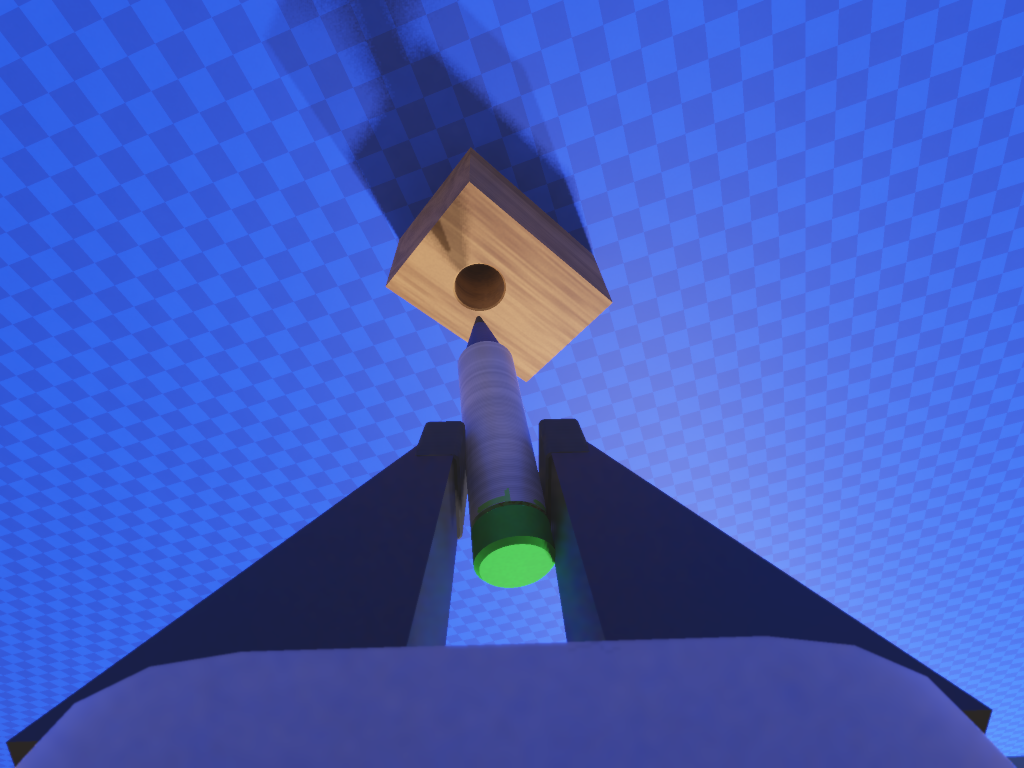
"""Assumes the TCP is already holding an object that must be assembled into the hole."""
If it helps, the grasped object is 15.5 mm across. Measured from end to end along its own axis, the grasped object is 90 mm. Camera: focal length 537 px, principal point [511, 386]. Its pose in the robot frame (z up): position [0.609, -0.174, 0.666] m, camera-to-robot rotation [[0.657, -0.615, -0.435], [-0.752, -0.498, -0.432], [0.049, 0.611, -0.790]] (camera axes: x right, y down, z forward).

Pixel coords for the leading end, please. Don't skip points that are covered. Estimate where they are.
[478, 318]

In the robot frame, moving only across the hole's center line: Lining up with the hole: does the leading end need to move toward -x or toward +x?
+x

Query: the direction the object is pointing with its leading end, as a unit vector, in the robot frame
[-0.05, 0.06, -1.00]

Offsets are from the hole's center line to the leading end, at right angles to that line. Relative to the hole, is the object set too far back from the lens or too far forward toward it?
Too far back from the lens, 5 mm.

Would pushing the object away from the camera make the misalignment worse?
Yes

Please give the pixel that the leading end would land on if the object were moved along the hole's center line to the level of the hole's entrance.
[478, 301]

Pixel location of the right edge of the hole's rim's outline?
[504, 287]

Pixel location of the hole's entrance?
[479, 287]

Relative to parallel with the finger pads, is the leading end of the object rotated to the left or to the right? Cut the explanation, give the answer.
left

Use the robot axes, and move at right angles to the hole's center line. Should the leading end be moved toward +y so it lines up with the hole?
yes

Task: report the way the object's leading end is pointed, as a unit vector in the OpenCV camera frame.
[-0.12, -0.61, 0.78]

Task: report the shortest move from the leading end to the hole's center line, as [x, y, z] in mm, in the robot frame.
[4.1, 2.9, 0.0]

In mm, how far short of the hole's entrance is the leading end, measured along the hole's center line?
11 mm
